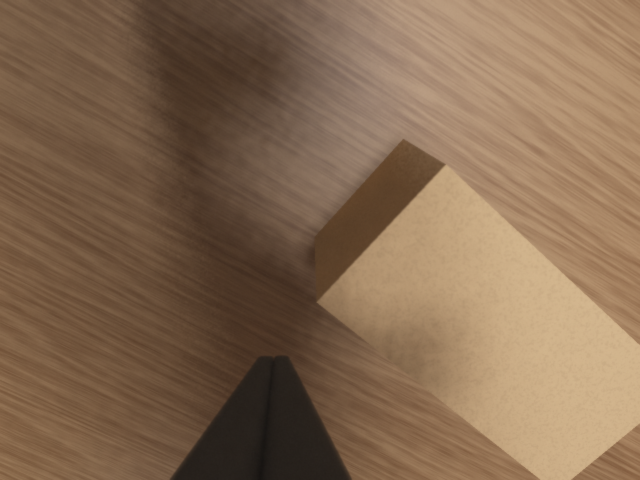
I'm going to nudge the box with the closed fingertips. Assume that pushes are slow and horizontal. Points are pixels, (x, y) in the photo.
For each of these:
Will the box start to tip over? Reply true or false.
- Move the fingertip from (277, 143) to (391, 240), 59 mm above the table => false
